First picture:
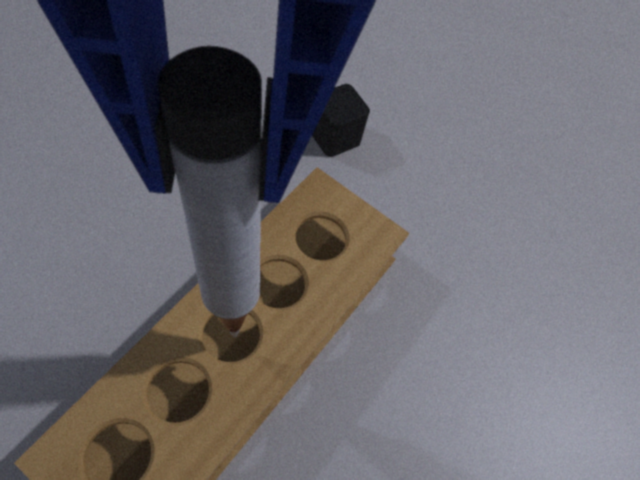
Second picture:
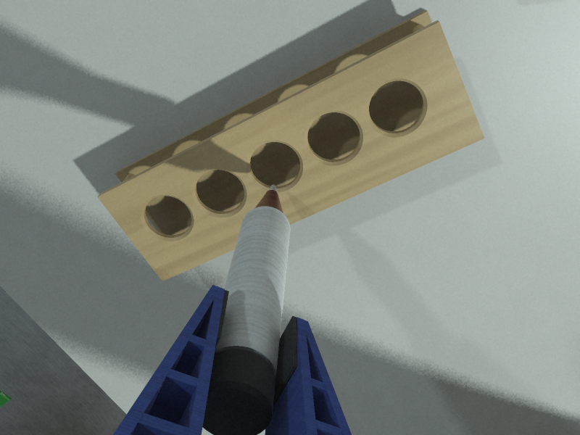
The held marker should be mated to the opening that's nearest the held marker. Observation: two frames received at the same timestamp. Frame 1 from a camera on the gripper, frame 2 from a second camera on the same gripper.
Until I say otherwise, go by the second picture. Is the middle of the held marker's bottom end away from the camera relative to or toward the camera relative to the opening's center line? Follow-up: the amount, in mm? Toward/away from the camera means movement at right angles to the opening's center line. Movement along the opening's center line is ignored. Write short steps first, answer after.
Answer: The second picture: leading end at (273, 186), opening at (274, 167)
The first picture: leading end at (234, 334), opening at (231, 332)
Let g be the gap along the axis, d the offset away from the second picture's camera, and s the offset to the right in the second picture
s ≈ 0.7 mm
In the second picture it looks 7.5 mm out along the axis: 0.41 g + 0.91 d = 7.5
In the first picture it looks -0.7 mm out along the axis: 0.32 g - 0.94 d + 0.11 s = -0.7
Solving: g = 9.4 mm, d = 4.0 mm
Answer: away, 4.0 mm

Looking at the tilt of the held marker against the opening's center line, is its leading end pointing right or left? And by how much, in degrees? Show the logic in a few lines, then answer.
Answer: Leading end at (273, 186)
50 mm back along its center line: (261, 252)
If it were straight, that would be at (262, 257)
The difference has a component of 1.8 px left
At about 3.27 px/mm, that's 1.8 / 3.27 = 0.6 mm
Its tail end leans asin(0.6 / 50) = 1° that way, so its leading end points right
Answer: right, 1°

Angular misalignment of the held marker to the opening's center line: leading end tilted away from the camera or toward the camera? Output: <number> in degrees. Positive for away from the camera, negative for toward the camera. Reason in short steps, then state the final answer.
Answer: If it were straight, the held marker would be seen about 26° from end-on
It's seen about 24° from end-on
Its tail end leans 26 - 24 = 2° toward the camera, so its leading end points away from the camera
Answer: 2
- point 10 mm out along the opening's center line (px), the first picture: (230, 323)
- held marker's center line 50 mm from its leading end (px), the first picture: (228, 265)
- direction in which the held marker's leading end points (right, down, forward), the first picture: [-0.10, 0.50, 0.86]
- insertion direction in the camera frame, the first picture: [-0.12, 0.47, 0.87]
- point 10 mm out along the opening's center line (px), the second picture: (273, 177)
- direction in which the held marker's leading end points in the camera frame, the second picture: [0.05, -0.45, 0.89]
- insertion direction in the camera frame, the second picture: [0.04, -0.48, 0.87]
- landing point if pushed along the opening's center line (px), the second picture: (275, 176)
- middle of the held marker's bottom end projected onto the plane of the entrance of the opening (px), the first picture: (235, 343)
